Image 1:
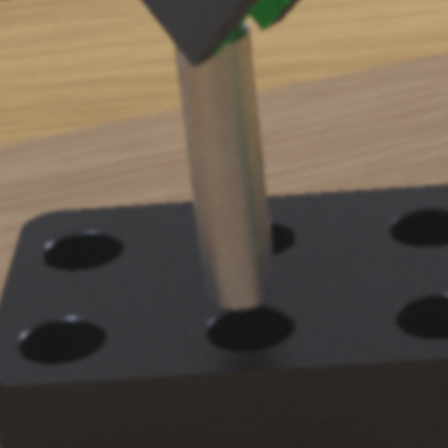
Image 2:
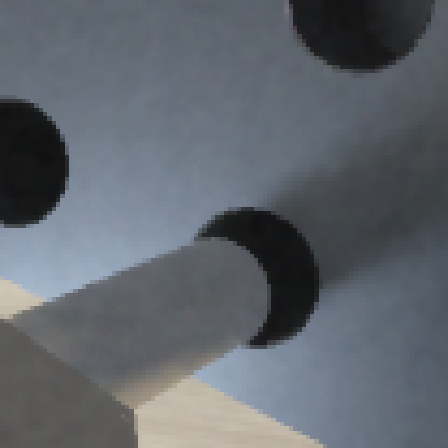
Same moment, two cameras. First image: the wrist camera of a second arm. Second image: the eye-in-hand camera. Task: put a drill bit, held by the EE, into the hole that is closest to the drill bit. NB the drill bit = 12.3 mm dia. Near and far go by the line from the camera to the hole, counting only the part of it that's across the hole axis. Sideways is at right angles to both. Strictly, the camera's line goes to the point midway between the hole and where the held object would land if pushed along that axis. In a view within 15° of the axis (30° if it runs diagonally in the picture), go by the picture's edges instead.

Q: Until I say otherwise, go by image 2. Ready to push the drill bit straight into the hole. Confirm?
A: Yes. It's lined up and straight, so push it straight in.
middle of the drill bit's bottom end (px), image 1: (241, 297)
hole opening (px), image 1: (250, 328)
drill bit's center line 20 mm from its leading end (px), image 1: (229, 192)
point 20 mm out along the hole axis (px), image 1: (238, 226)
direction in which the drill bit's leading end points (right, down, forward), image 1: [0.07, 0.82, 0.57]
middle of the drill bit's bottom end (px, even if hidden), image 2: (220, 291)
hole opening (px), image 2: (250, 278)
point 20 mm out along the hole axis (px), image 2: (179, 313)
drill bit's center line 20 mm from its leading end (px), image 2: (142, 330)
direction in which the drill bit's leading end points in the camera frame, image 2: [0.49, -0.13, 0.86]
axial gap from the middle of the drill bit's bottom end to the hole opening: 6.7 mm
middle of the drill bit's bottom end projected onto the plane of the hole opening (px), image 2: (242, 280)
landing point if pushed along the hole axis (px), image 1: (245, 330)

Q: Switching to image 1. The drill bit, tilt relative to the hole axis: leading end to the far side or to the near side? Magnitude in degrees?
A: 0°

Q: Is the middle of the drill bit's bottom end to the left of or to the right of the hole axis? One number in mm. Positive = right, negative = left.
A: -0.9
